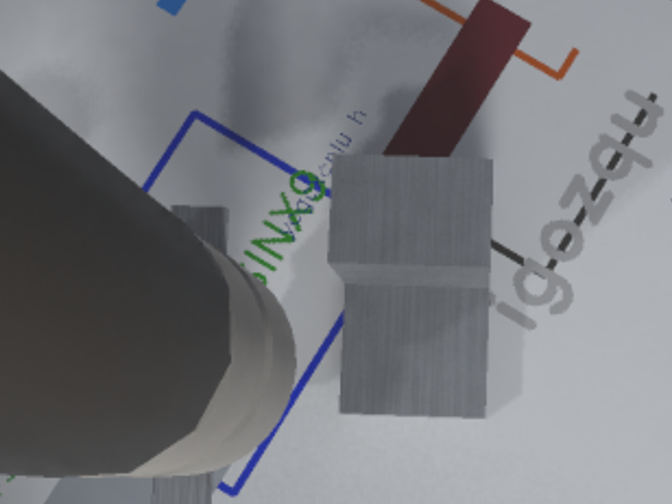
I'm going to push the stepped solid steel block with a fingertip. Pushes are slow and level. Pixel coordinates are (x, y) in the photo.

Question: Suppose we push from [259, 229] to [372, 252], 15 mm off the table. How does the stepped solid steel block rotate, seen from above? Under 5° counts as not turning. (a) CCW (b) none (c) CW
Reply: b
